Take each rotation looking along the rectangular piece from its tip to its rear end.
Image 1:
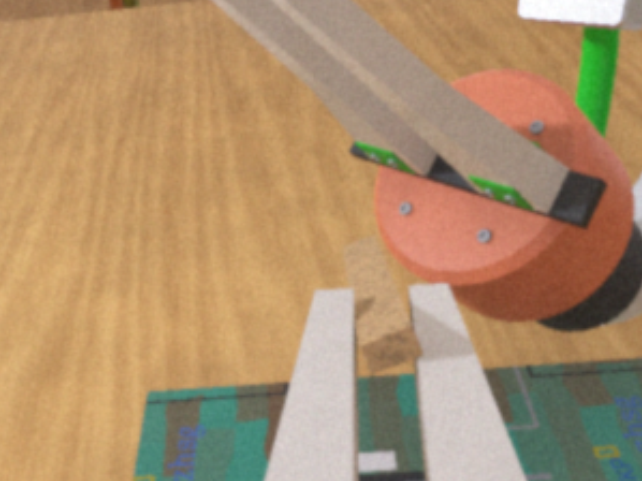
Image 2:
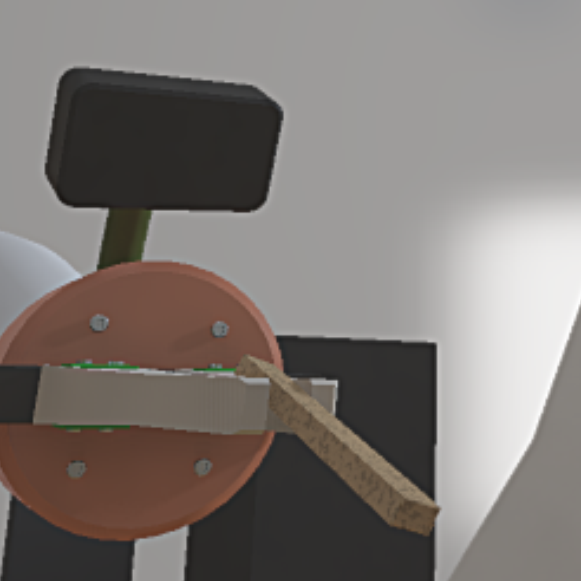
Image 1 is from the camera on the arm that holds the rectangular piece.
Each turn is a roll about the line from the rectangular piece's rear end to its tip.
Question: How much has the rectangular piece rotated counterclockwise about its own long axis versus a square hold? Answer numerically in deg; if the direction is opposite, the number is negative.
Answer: -18
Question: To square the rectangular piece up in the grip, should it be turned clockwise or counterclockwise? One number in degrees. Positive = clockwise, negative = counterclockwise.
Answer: -18
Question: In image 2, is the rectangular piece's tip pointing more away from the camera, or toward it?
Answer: toward
